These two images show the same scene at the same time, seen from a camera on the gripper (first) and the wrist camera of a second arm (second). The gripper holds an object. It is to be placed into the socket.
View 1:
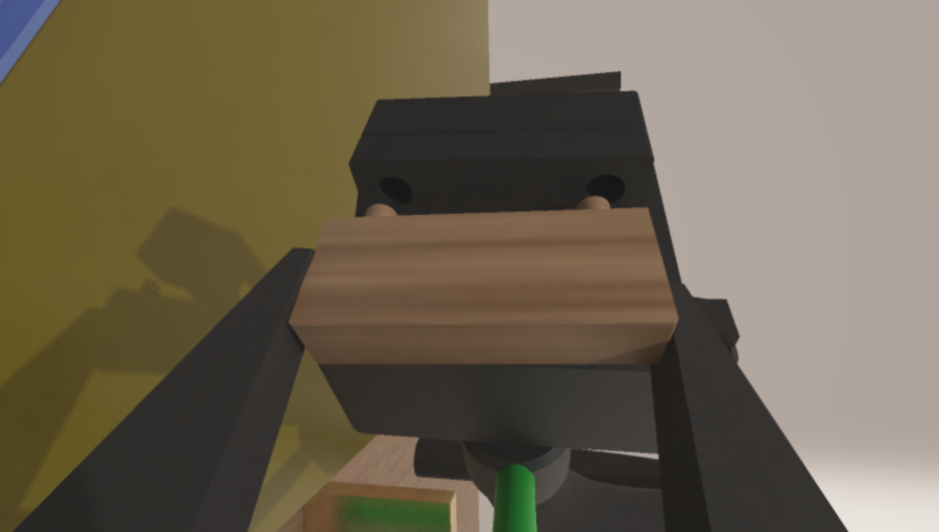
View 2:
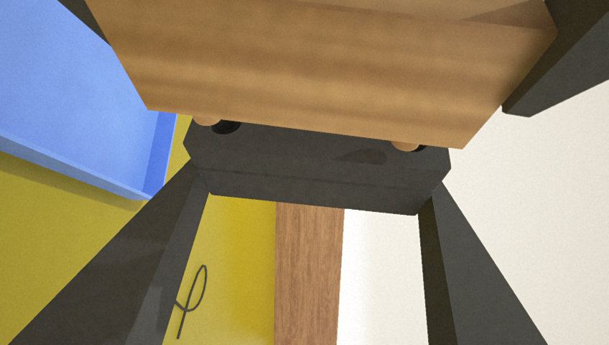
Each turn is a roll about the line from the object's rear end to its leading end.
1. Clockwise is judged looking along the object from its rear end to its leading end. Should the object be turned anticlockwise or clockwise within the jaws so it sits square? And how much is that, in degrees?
Clockwise, 6 deg
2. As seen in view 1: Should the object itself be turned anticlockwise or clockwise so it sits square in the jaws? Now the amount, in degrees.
Clockwise, 6 deg
